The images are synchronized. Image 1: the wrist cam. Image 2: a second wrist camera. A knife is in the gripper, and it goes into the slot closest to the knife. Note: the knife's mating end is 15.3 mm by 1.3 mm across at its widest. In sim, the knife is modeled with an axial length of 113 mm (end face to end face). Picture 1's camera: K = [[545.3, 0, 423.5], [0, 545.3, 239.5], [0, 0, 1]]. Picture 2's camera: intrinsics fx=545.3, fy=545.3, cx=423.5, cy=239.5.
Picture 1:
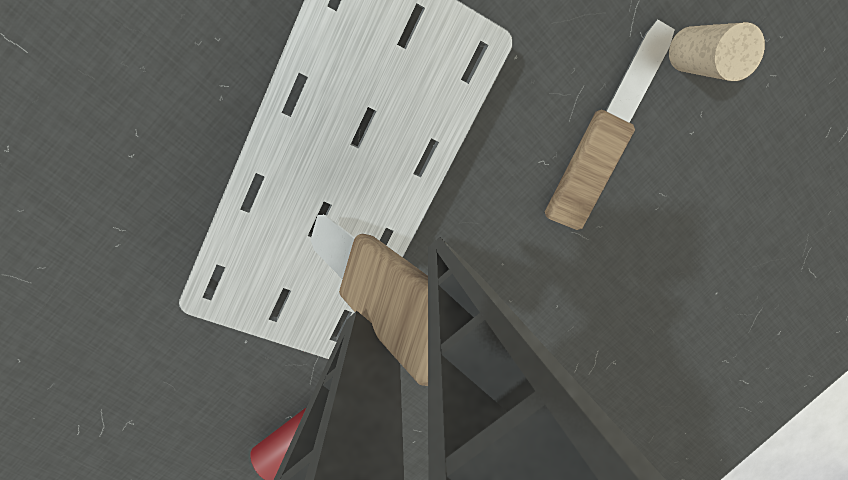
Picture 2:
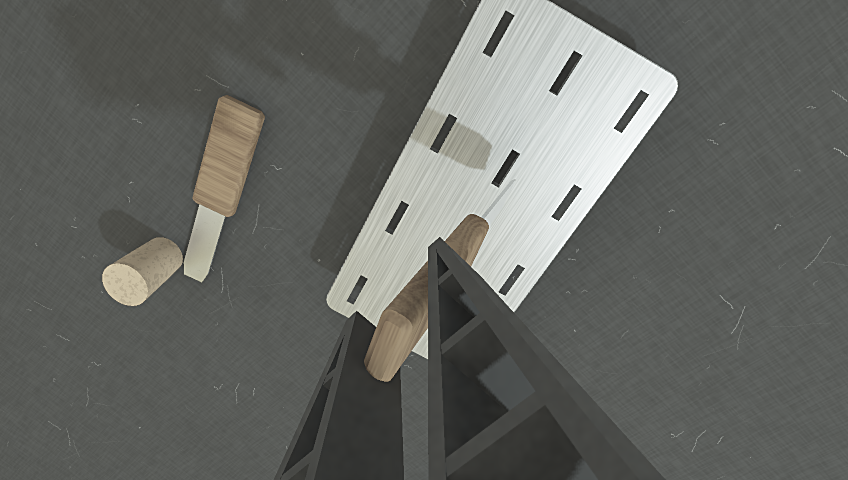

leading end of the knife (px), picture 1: [314, 227]
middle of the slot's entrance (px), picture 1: [319, 220]
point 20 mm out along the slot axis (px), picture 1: [320, 235]
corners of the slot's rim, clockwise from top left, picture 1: [323, 201], [332, 204], [315, 239], [307, 236]
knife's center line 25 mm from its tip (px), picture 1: [333, 244]
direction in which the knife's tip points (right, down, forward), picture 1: [-0.45, -0.28, 0.85]
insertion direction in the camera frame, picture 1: [-0.20, -0.36, 0.91]
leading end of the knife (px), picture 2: [510, 190]
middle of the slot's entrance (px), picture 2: [505, 168]
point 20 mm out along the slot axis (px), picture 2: [504, 183]
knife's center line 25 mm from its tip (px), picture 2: [491, 213]
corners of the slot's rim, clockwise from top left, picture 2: [512, 149], [520, 153], [498, 187], [490, 183]
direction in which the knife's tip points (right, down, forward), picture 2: [0.40, -0.43, 0.81]
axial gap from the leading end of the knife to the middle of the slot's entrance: 19 mm
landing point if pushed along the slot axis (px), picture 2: [510, 176]
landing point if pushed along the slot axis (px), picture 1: [314, 213]
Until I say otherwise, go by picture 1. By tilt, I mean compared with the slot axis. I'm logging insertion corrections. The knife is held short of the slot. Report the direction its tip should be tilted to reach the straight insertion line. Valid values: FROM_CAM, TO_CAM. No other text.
TO_CAM
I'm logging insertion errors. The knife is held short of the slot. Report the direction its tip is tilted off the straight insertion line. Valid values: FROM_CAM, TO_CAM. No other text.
FROM_CAM
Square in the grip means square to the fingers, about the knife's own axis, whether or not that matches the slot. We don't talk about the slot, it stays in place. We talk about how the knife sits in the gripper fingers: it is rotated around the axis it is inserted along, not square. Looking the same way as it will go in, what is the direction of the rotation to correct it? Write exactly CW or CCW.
CW
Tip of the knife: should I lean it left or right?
Right.
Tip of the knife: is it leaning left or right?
Left.
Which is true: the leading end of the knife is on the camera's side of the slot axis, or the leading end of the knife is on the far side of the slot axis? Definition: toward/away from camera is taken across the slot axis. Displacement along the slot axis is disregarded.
camera's side
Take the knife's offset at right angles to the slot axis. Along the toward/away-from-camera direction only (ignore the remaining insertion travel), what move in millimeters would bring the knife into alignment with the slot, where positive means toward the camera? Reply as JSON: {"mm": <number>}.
{"mm": -3}
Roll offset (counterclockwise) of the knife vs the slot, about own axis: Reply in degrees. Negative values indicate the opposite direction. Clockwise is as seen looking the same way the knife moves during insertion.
7.4
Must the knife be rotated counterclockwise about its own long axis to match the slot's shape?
no
